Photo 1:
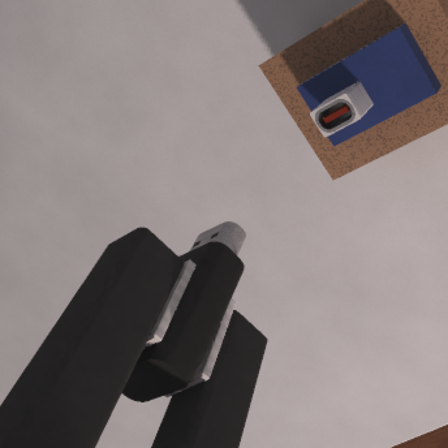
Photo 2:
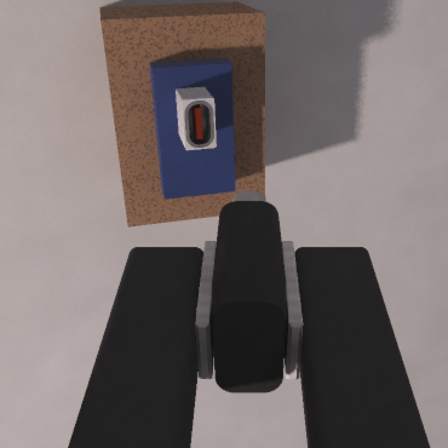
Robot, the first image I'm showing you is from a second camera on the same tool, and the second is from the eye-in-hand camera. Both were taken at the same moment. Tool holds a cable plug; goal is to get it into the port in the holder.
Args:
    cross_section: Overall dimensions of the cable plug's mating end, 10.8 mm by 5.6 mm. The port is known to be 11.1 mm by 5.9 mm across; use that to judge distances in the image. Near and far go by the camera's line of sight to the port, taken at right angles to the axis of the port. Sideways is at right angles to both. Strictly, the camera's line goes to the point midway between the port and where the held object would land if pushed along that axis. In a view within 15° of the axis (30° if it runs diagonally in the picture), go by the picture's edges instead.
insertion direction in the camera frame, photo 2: [-0.24, -0.44, 0.86]
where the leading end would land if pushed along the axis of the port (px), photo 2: (190, 115)
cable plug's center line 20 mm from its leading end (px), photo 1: (181, 315)
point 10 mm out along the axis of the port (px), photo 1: (323, 127)

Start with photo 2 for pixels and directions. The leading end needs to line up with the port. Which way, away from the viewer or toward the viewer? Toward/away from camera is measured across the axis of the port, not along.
away

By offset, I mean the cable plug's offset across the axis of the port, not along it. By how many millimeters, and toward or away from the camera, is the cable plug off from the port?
3 mm toward the camera.
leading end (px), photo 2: (249, 220)

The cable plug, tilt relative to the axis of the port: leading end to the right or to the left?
right

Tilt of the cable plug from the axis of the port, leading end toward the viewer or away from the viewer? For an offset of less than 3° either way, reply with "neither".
away

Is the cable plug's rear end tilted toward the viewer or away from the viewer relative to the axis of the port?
toward
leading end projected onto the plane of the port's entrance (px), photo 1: (332, 126)
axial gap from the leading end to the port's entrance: 66 mm
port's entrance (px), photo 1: (335, 115)
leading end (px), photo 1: (222, 236)
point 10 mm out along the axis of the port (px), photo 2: (206, 135)
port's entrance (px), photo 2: (199, 124)
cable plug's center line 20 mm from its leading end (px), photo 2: (249, 286)

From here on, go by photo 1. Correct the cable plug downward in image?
No
